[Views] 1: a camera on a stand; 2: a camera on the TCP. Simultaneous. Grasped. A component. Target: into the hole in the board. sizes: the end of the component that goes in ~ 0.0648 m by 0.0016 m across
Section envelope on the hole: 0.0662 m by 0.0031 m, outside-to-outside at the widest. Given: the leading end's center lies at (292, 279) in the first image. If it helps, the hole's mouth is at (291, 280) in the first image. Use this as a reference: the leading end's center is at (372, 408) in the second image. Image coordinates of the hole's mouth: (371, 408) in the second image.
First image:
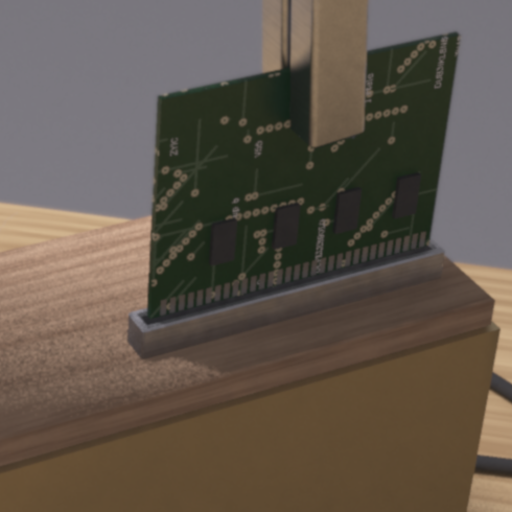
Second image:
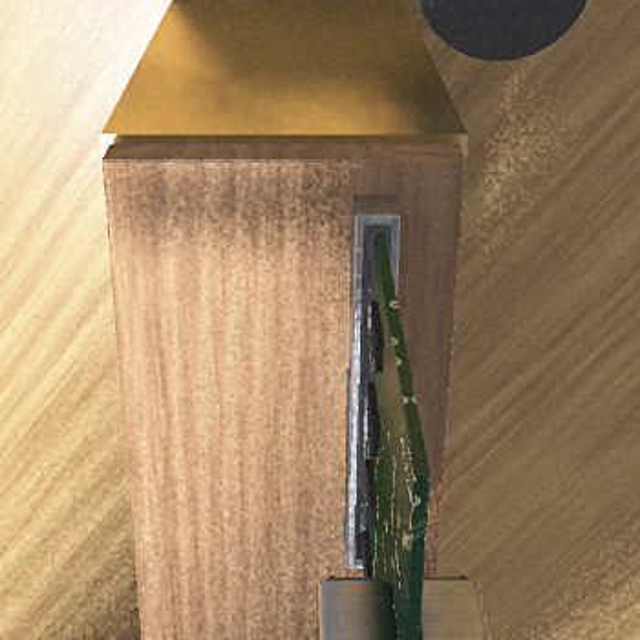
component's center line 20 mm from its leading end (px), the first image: (300, 195)
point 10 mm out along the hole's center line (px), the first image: (295, 238)
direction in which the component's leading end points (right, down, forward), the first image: [-0.01, 0.84, 0.54]
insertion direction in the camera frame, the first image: [-0.02, 0.84, 0.54]
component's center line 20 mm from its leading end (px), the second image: (383, 504)
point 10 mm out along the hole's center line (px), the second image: (376, 452)
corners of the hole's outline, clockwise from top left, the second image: (367, 227), (388, 227), (374, 562), (356, 562)
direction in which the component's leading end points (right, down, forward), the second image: [0.00, -0.35, 0.94]
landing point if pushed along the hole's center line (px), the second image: (371, 407)
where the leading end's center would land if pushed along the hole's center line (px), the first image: (292, 280)
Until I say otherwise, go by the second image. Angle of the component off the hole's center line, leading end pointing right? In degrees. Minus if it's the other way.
0
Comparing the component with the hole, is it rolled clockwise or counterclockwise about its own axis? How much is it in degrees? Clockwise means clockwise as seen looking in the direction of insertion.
0°
